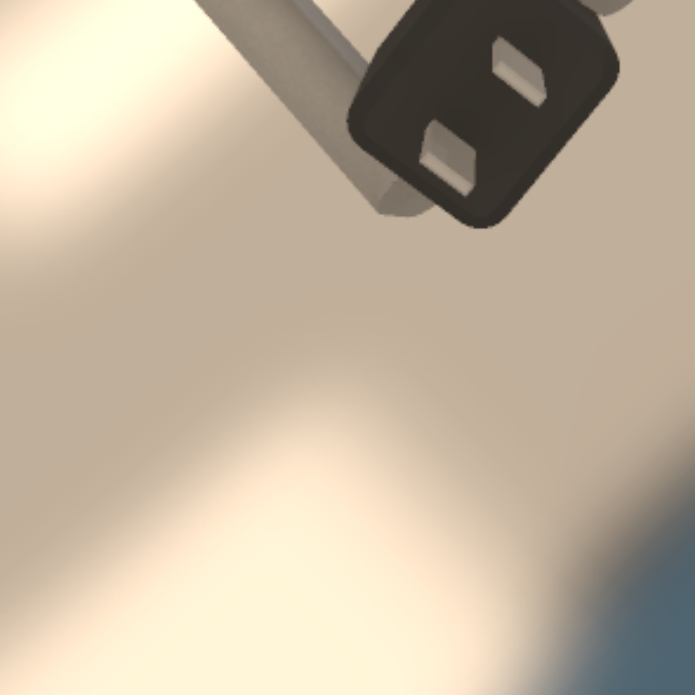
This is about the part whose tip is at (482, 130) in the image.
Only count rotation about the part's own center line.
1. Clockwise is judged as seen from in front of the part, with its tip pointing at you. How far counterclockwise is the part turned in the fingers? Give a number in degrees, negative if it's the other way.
4

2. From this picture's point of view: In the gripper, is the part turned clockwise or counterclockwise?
Counterclockwise

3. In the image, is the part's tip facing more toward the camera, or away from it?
Toward
